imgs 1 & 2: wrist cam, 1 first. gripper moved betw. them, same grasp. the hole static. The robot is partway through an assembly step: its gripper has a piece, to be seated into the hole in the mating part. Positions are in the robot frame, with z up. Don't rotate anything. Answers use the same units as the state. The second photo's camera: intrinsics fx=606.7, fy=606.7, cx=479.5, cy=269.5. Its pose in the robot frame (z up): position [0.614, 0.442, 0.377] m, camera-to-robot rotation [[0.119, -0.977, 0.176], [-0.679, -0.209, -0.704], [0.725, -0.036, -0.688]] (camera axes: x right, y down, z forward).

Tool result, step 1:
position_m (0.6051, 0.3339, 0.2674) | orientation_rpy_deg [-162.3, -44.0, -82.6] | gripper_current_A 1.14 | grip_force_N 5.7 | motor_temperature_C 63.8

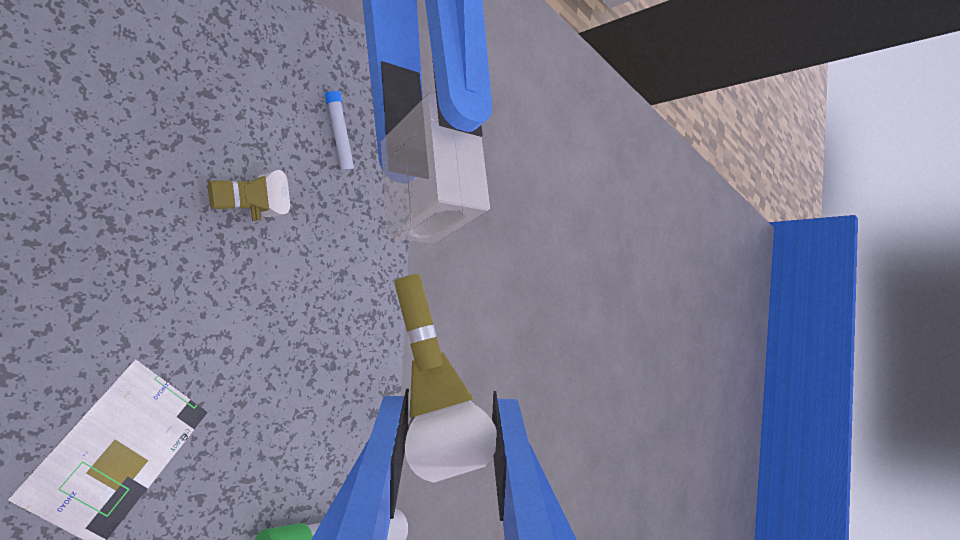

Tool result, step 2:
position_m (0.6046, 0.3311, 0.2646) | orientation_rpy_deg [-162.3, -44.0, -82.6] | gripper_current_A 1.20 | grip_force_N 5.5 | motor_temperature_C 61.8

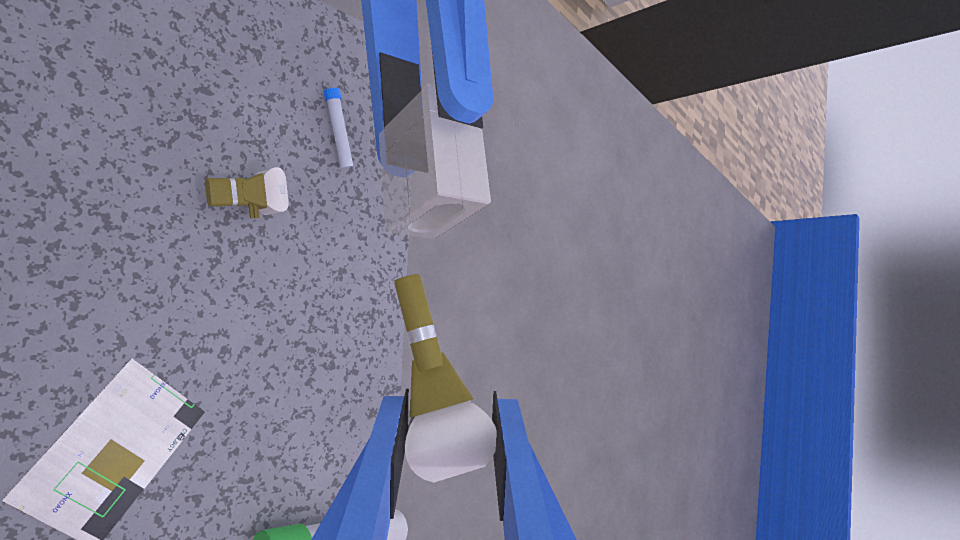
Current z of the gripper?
0.2646 m
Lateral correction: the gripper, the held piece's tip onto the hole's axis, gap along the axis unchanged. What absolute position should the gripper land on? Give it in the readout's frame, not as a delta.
(0.6080, 0.3332, 0.2788)
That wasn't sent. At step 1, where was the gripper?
(0.6051, 0.3339, 0.2674)
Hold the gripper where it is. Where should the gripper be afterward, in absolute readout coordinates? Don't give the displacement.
(0.6046, 0.3311, 0.2646)
